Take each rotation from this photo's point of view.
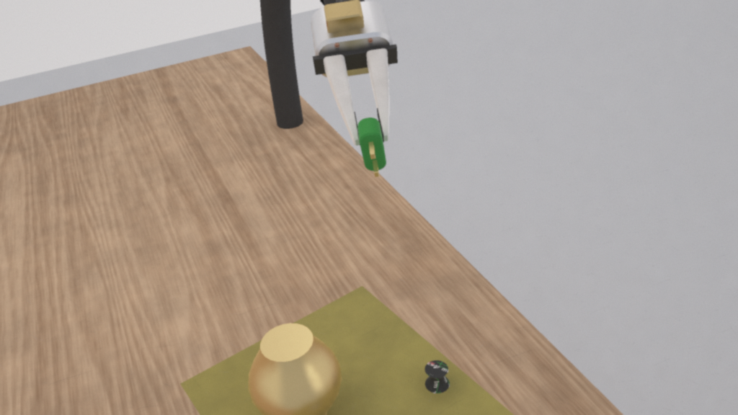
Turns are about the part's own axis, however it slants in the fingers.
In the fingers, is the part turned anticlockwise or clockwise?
Anticlockwise
